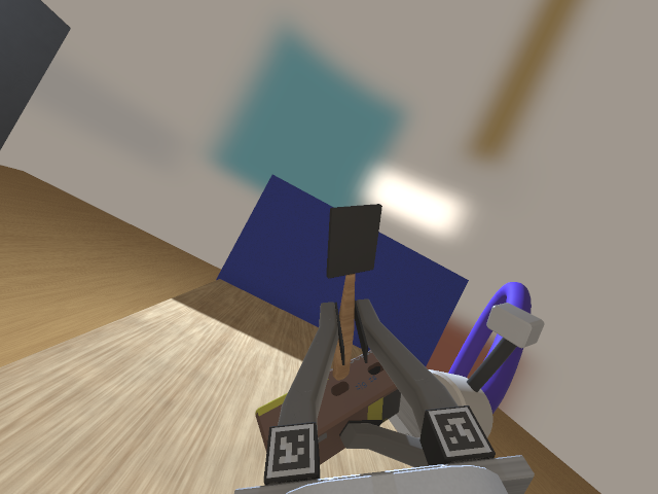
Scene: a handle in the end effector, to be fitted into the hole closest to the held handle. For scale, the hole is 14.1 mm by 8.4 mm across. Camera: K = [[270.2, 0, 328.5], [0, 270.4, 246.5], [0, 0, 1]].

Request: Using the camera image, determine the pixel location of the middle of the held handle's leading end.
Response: x=340, y=377

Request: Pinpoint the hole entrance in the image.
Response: x=340, y=388

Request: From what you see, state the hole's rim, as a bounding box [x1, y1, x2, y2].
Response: [330, 381, 349, 396]

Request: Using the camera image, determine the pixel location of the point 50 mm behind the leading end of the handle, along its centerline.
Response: x=346, y=319

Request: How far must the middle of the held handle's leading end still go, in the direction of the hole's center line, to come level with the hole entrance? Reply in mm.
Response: 11.6 mm

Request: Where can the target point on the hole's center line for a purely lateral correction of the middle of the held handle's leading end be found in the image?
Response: x=339, y=377

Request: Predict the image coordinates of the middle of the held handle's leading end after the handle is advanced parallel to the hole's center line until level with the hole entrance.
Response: x=340, y=387

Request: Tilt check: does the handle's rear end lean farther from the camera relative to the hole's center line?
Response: yes

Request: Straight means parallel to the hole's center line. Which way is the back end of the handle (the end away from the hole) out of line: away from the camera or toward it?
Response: Away from the camera

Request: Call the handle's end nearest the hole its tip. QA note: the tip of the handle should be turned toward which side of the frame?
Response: Right

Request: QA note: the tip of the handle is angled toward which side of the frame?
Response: Left

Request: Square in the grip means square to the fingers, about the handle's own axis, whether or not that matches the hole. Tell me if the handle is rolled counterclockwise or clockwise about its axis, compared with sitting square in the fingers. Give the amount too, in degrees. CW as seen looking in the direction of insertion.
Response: counterclockwise, 21°

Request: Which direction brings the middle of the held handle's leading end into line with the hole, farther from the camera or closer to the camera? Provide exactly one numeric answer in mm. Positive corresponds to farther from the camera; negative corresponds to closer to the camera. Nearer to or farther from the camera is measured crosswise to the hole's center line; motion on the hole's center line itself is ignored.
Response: -0.4

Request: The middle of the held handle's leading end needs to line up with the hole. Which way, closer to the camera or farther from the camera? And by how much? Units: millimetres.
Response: closer, 0.4 mm
